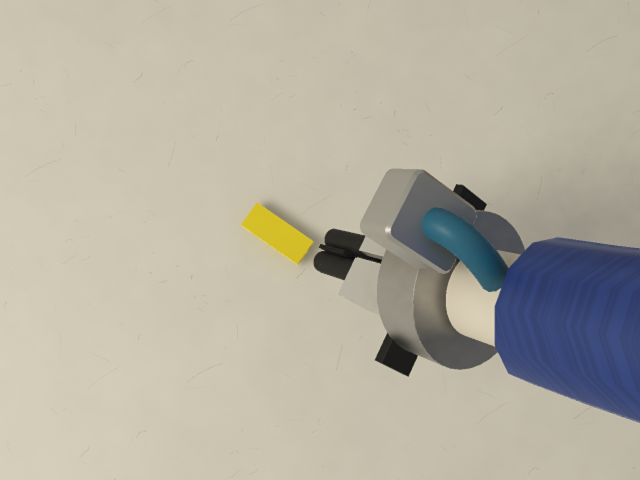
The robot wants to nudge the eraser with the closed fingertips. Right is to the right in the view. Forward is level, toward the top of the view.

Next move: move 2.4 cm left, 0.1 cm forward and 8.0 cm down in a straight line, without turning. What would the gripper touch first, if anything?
The eraser
